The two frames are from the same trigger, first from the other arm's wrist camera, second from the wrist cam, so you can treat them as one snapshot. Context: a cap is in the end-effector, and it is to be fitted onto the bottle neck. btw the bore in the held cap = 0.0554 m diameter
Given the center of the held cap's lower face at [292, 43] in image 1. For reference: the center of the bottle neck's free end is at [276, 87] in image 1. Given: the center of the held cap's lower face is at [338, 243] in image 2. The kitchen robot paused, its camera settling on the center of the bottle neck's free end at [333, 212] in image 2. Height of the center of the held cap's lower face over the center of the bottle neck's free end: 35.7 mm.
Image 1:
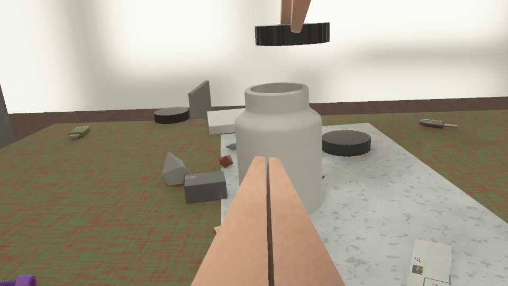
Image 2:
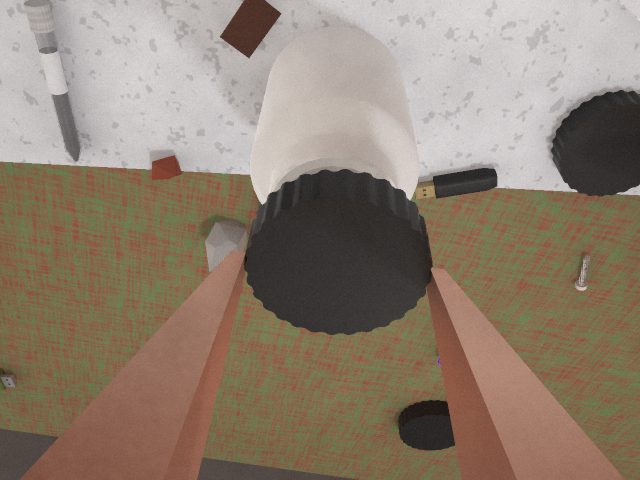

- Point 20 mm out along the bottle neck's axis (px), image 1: [275, 63]
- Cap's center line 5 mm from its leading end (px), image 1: [292, 36]
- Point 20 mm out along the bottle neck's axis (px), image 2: [333, 245]
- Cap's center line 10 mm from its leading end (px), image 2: [337, 263]
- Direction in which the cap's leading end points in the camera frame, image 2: [0.04, -0.64, 0.77]
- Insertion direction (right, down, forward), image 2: [0.03, -0.65, 0.76]
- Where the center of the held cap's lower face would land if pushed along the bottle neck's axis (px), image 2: [338, 183]
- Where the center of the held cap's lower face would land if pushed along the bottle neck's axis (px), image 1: [293, 86]
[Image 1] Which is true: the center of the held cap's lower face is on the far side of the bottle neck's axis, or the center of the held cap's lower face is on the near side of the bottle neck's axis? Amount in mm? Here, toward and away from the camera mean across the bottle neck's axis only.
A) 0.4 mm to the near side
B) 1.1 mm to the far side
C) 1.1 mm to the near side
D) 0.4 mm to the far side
B
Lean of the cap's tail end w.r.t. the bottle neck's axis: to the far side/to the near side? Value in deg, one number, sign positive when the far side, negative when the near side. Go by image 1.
1
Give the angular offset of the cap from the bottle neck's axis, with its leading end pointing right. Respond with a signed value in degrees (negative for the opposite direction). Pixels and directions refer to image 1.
0
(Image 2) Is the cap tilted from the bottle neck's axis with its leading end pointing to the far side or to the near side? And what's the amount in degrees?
1 degree to the far side
